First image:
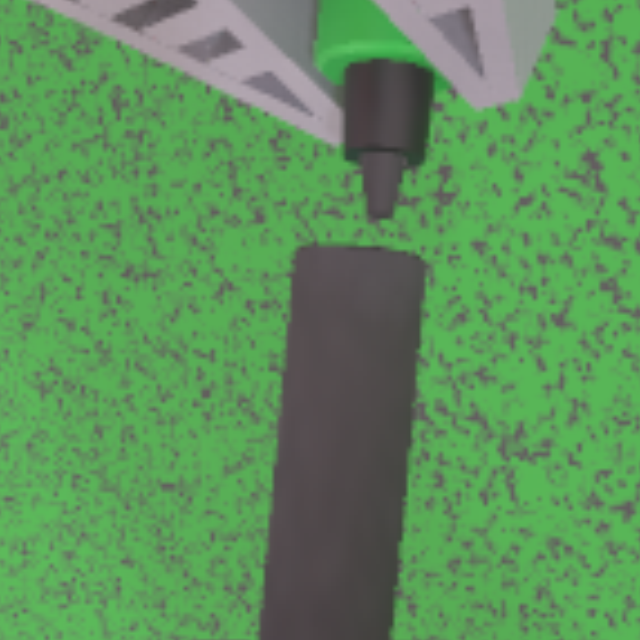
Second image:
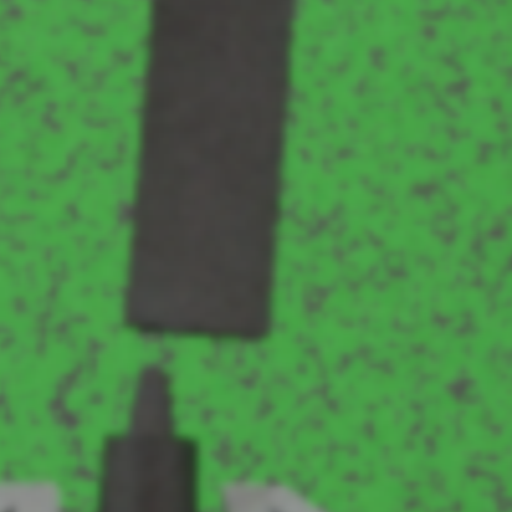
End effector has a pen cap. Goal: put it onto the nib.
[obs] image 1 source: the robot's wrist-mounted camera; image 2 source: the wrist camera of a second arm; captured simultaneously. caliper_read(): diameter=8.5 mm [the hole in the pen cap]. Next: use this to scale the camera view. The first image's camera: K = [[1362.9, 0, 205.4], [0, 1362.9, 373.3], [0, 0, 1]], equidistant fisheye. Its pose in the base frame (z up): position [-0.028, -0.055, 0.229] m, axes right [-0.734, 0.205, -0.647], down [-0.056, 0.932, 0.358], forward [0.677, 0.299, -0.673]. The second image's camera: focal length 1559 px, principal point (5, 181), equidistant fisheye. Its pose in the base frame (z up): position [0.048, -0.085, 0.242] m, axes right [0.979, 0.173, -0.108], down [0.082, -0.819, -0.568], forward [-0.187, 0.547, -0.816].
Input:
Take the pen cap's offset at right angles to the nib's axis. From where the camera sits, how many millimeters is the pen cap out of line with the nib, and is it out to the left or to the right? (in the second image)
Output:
3.0 mm, to the right
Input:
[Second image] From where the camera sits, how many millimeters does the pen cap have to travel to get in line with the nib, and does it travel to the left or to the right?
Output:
3.0 mm, to the left
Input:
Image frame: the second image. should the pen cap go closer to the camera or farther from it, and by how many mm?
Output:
closer to the camera, 1.5 mm
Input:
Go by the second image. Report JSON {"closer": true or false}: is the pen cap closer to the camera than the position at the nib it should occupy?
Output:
{"closer": false}
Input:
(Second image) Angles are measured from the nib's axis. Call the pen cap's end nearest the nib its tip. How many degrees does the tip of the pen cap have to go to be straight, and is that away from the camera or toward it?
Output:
3°, away from the camera
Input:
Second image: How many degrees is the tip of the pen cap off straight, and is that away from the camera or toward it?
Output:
3°, toward the camera
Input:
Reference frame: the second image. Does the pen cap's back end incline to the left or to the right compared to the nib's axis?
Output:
Right
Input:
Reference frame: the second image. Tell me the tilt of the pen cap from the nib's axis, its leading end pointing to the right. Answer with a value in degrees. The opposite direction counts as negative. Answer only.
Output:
-3
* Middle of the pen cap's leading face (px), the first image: (360, 253)
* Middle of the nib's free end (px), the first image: (379, 215)
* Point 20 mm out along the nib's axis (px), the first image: (360, 452)
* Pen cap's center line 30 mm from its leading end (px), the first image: (328, 601)
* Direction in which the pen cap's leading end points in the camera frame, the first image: [0.09, -1.00, 0.03]
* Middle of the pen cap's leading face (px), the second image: (195, 334)
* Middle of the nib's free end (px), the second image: (154, 369)
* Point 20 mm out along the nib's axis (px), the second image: (164, 106)
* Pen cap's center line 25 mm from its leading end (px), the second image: (222, 15)
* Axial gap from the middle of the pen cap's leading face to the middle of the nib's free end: 0.28 cm
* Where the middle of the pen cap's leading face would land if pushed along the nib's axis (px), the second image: (194, 371)
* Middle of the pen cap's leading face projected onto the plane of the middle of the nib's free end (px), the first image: (362, 222)
